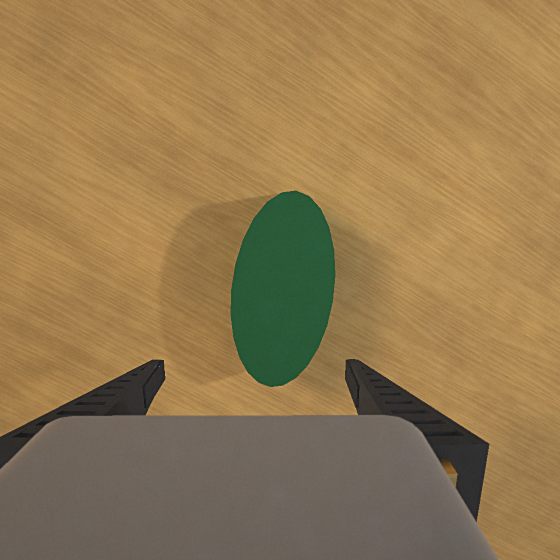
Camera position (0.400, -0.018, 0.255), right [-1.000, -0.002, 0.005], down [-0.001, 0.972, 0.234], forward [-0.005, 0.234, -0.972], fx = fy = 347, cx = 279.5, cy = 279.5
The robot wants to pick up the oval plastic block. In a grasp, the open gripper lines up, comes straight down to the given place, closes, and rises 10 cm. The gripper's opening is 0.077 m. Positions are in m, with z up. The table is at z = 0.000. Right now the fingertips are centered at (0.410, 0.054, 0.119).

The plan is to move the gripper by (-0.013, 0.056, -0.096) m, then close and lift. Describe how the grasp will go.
It slips out as the fingers close.

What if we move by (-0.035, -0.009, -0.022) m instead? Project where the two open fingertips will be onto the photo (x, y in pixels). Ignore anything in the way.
(249, 329) and (409, 329)

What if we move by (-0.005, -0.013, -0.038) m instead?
(194, 311) and (341, 311)

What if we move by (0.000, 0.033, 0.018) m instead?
(157, 465) and (349, 464)

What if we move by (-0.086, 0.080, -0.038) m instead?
(341, 463) and (472, 462)
